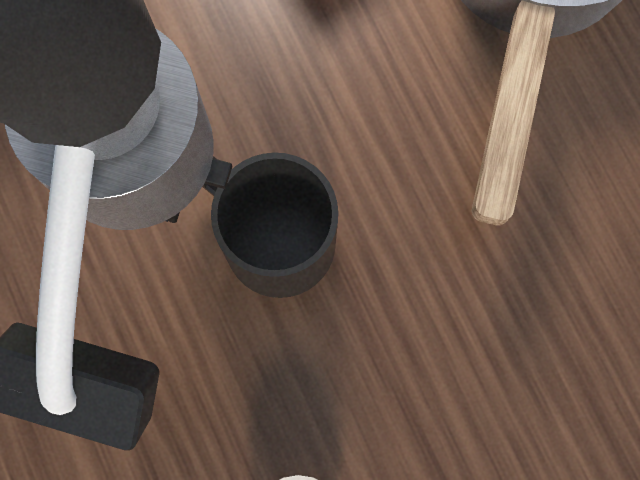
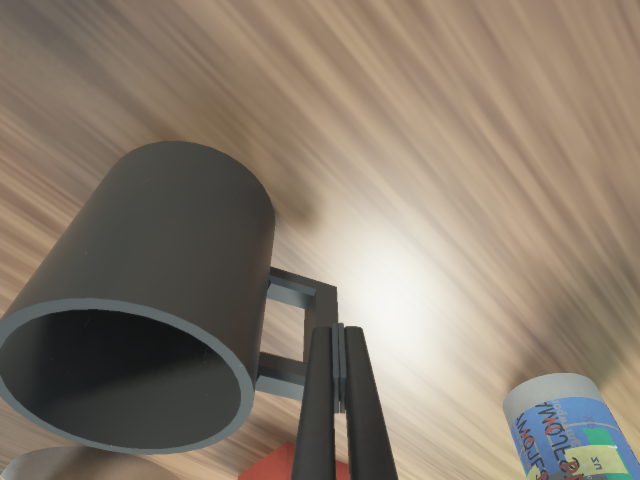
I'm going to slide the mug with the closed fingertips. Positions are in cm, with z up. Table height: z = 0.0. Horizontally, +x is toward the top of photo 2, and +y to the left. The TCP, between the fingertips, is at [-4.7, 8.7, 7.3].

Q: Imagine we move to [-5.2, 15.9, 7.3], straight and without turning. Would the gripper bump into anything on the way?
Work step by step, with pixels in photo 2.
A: Path of the gripper's tip: [337, 341] to [71, 355]
Height above the table: 7.3 cm to 7.3 cm
After 1.8 cm, a finger hits the mug at [246, 378].
Answer: Yes

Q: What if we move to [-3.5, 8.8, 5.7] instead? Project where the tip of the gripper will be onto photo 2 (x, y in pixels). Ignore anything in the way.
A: [331, 265]

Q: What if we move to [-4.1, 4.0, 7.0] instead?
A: [515, 317]

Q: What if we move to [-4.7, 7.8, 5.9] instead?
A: [364, 301]
